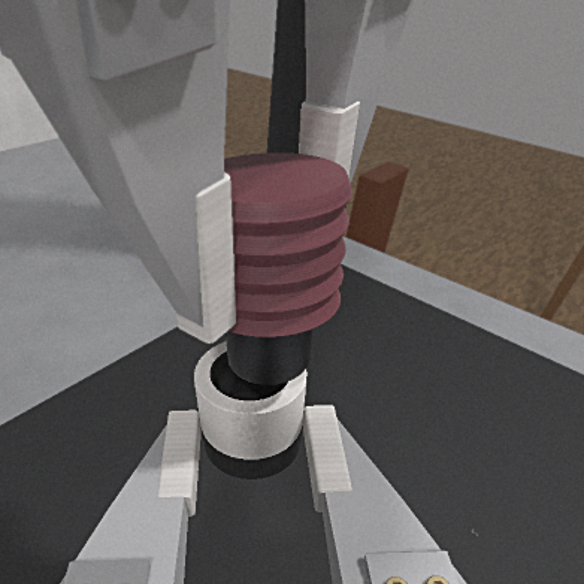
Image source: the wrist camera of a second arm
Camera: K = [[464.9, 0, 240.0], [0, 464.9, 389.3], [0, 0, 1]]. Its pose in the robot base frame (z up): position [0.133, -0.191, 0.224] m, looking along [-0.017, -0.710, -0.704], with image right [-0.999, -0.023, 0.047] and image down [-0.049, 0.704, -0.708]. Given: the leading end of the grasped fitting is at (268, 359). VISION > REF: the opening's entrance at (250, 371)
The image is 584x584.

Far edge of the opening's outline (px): (250, 346)
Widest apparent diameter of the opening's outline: 77 px
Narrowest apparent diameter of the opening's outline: 53 px
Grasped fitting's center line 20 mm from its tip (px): (268, 291)
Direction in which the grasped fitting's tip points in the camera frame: [0.05, 0.75, 0.66]
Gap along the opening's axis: 8 mm
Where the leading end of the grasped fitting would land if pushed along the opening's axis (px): (268, 382)
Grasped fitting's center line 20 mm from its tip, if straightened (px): (269, 294)
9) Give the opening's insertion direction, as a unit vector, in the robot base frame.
[-0.08, -0.01, -1.00]
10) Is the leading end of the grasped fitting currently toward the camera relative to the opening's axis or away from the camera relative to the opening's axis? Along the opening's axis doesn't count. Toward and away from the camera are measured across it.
Toward
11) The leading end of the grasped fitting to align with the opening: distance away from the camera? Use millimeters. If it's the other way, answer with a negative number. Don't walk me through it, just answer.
+4
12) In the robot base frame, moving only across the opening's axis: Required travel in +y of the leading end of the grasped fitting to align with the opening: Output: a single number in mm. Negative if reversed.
-4
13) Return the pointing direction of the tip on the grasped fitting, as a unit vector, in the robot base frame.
[-0.10, 0.06, -0.99]
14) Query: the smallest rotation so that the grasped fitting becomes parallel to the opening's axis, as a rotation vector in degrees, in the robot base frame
[-4, -1, 0]
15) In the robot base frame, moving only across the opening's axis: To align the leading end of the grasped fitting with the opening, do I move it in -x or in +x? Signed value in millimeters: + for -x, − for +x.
-5
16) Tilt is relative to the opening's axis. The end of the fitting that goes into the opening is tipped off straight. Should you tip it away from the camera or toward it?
away
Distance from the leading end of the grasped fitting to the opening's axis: 7 mm
